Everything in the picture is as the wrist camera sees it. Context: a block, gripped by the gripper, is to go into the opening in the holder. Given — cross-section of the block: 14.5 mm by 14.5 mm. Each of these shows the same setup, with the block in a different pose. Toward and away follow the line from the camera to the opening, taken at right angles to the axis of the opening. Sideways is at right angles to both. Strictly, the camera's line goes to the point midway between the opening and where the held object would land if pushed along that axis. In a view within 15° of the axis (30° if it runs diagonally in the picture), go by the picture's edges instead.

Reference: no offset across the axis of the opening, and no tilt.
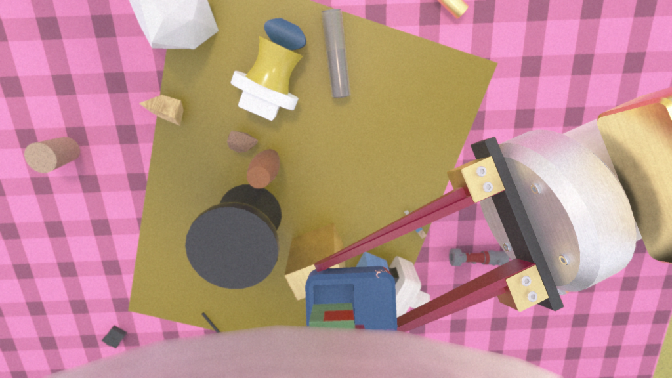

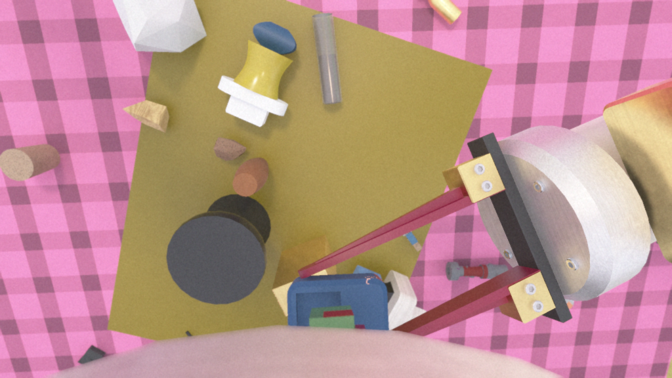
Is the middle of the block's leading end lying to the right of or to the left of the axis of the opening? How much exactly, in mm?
right, 5.2 mm
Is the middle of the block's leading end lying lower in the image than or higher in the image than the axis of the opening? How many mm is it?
lower, 2.4 mm
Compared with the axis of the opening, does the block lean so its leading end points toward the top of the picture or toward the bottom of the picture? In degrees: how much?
down, 4 deg
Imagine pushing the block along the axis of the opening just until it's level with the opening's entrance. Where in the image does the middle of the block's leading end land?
(332, 321)

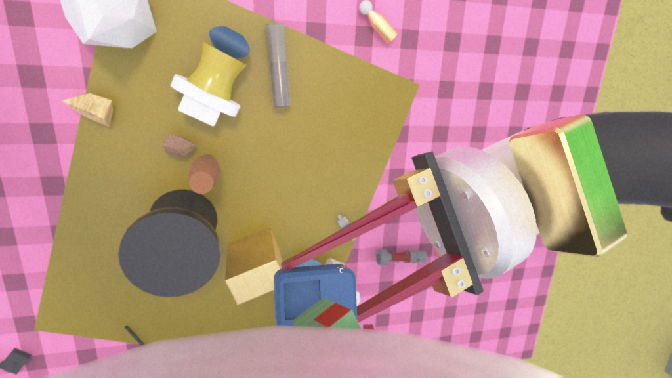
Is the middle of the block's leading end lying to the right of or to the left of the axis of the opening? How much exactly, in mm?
left, 0.3 mm
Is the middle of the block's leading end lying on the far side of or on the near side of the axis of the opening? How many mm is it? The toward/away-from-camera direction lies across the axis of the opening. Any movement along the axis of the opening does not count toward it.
near side, 1.6 mm
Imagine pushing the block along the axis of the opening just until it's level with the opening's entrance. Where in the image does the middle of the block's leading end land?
(300, 297)

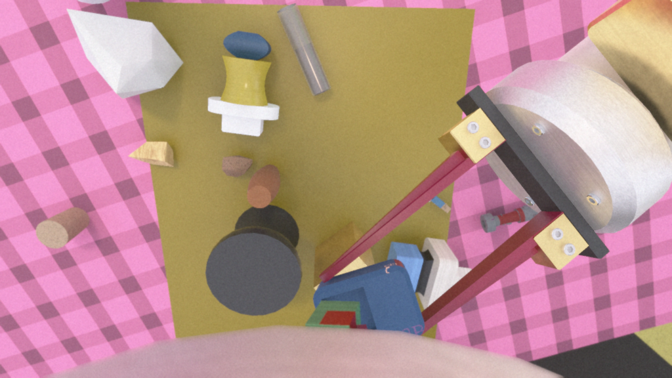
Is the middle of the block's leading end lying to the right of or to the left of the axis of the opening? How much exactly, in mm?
left, 2.4 mm
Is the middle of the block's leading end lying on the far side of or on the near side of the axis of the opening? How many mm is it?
near side, 0.4 mm
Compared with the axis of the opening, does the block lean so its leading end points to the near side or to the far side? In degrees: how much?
near side, 7 deg
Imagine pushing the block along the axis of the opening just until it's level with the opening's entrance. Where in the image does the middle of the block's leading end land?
(343, 312)

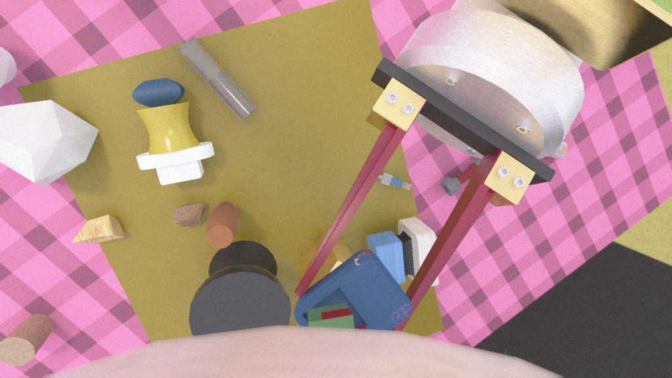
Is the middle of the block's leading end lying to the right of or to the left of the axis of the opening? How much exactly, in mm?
left, 1.8 mm
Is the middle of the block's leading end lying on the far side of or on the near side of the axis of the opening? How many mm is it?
far side, 1.4 mm
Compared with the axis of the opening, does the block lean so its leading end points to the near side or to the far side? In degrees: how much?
far side, 4 deg
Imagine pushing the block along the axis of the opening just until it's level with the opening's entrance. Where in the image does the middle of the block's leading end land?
(329, 323)

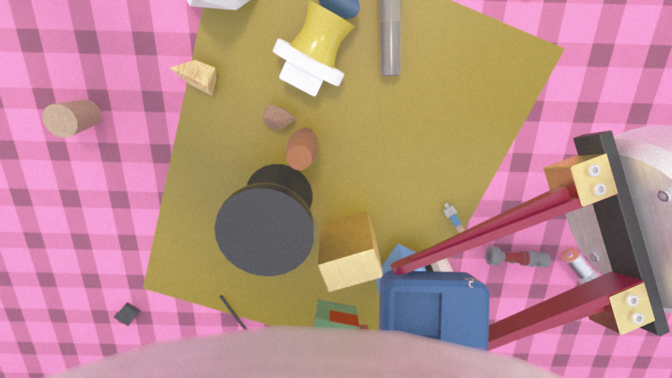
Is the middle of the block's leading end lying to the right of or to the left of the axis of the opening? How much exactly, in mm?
left, 30.8 mm
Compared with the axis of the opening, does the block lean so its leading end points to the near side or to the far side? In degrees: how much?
0 deg
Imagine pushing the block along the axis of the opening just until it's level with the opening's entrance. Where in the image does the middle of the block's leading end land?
(333, 321)
